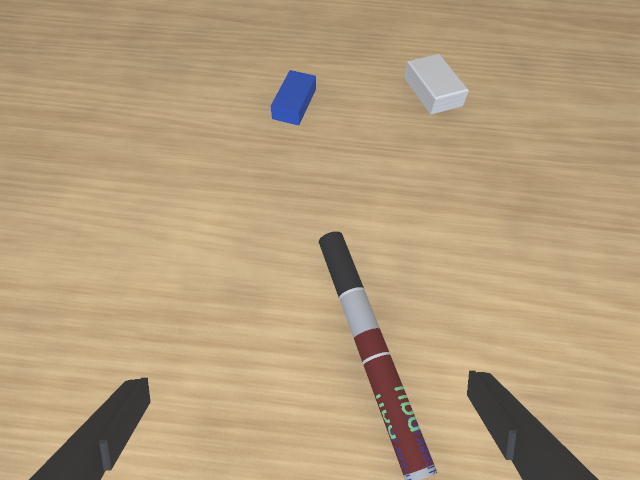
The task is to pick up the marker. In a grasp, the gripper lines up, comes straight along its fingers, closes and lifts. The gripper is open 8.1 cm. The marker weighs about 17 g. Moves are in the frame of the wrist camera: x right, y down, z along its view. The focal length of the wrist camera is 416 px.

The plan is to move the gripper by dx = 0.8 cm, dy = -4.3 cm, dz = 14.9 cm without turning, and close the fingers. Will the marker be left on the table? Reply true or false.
true

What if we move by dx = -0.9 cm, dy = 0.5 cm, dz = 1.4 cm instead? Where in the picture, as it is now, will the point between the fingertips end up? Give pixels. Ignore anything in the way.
(278, 385)

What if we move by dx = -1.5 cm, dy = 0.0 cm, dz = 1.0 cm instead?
(256, 373)
